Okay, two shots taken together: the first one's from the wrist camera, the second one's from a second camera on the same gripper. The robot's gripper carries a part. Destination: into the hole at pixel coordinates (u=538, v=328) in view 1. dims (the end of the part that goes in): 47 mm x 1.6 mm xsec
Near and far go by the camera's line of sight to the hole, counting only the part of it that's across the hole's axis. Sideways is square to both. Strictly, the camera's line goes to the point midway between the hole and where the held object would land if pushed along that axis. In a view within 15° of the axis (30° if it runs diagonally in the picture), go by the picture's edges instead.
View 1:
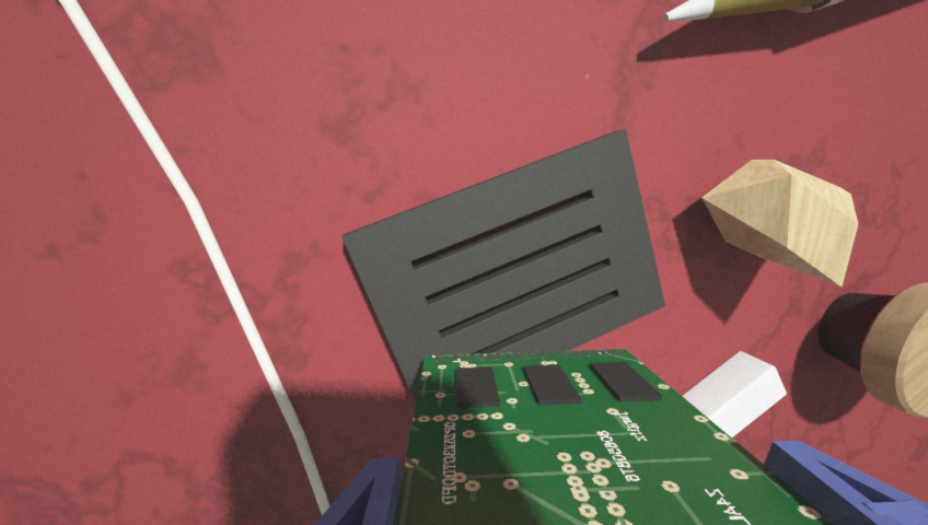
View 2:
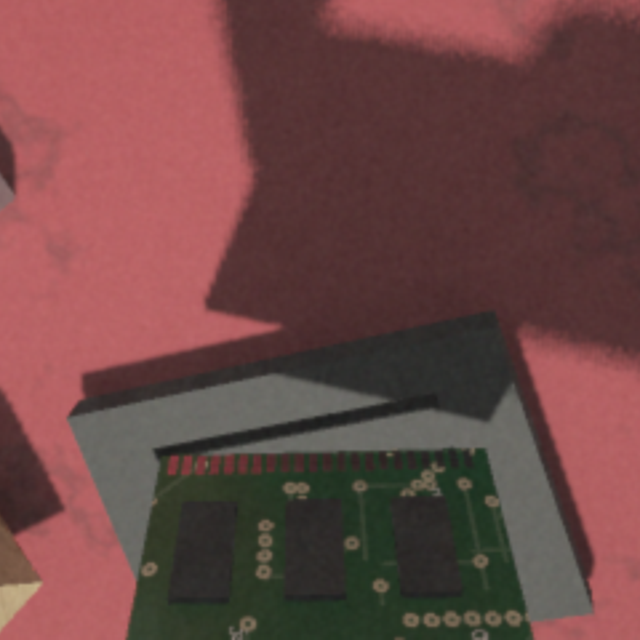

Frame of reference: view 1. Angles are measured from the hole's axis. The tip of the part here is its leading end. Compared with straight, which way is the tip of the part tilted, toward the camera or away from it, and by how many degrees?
Away from the camera, 10.3°

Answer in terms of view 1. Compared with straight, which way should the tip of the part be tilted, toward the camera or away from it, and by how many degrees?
Toward the camera, 10.3°

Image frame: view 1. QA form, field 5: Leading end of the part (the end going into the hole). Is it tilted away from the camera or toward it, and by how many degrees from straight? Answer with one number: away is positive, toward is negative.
10.3°

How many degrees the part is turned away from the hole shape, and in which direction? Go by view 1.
18.7° clockwise

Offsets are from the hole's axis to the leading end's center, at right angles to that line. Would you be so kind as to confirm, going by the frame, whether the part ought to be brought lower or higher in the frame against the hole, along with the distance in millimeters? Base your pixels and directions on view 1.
Higher, 6.8 mm

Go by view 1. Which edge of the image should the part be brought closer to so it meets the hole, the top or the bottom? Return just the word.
top

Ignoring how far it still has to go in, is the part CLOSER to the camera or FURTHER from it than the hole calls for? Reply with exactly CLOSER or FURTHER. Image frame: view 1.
CLOSER

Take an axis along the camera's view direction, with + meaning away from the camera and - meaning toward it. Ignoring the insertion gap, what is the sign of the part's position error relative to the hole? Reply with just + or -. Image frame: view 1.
-

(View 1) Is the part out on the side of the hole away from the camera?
No
